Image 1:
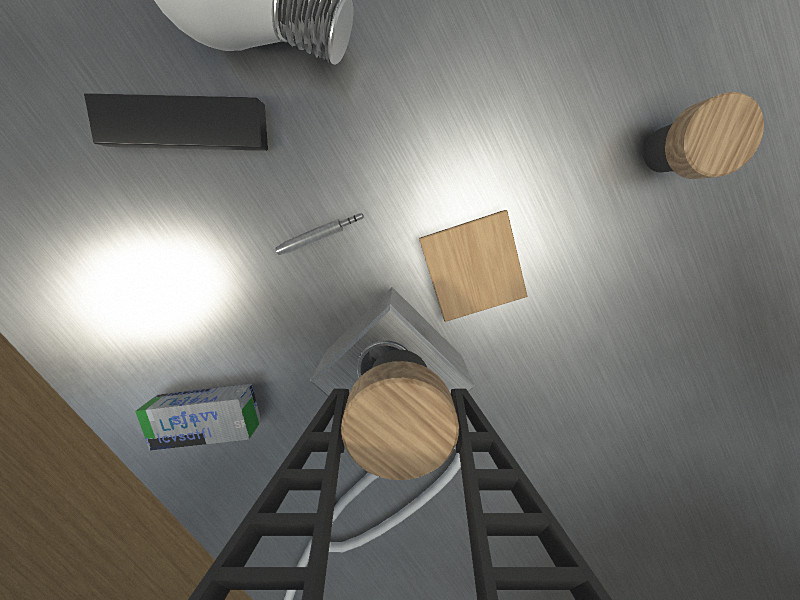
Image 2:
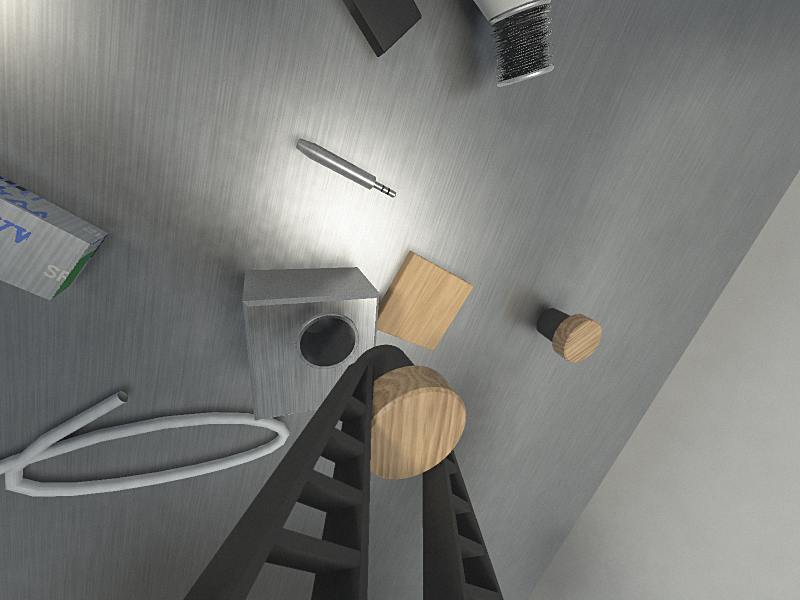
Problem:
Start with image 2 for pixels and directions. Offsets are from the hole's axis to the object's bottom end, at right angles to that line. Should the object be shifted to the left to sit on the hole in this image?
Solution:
Yes
